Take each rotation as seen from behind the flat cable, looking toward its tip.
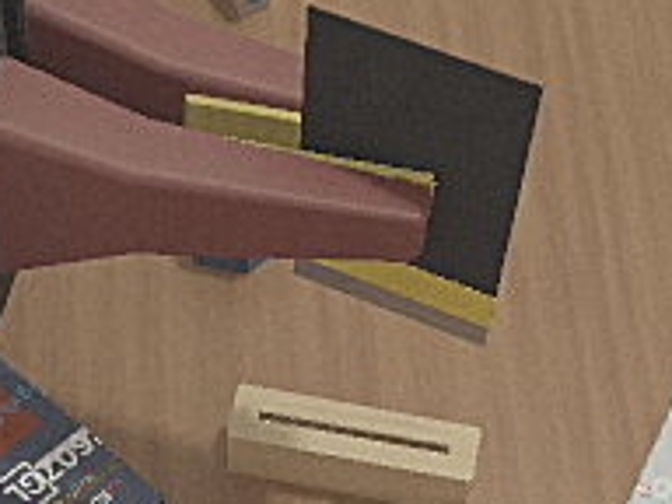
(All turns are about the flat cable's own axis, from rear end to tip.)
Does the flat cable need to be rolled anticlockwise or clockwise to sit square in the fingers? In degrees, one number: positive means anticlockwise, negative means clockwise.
14.6
